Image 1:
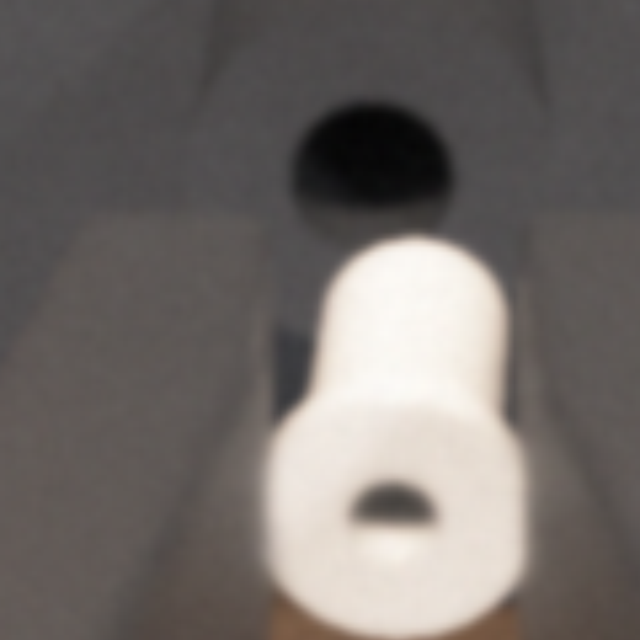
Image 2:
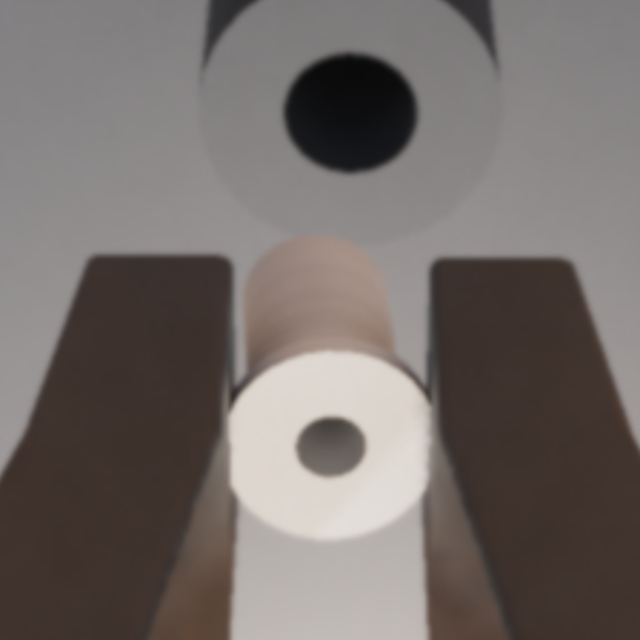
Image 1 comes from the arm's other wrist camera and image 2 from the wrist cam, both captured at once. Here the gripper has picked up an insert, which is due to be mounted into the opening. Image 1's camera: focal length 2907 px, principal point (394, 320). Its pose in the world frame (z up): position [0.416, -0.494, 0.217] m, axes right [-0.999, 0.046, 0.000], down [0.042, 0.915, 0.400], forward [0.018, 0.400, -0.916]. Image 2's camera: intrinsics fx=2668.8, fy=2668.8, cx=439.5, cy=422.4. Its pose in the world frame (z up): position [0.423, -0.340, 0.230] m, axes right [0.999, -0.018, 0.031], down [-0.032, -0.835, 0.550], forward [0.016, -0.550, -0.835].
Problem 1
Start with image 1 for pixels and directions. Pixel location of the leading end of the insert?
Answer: (415, 325)

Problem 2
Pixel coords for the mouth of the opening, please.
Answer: (372, 179)

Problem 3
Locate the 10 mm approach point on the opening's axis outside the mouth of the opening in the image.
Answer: (371, 240)

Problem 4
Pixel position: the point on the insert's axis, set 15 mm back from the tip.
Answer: (399, 468)

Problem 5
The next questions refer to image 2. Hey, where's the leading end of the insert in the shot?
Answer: (314, 300)

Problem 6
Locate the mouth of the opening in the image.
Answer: (350, 113)

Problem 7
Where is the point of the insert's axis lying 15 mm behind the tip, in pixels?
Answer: (326, 408)

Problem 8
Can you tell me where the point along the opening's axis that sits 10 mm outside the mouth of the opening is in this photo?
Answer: (351, 176)

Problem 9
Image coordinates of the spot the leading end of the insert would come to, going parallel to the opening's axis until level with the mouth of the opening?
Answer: (317, 128)

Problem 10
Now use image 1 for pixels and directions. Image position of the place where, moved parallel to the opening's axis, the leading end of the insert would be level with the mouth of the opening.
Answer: (413, 159)

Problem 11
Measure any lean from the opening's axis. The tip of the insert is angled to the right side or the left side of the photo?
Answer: It is angled to the right side.

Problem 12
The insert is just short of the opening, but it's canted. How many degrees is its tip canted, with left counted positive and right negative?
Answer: -3°

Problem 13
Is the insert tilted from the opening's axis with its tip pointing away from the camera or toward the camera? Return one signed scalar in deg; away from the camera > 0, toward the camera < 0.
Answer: -4

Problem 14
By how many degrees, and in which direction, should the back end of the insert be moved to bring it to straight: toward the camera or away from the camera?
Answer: 4°, toward the camera

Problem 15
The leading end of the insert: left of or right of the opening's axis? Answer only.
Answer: Right

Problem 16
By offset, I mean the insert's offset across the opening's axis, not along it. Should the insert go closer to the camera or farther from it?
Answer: Farther

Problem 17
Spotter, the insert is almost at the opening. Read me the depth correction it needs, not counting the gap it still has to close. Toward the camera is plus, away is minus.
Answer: -1.3 mm
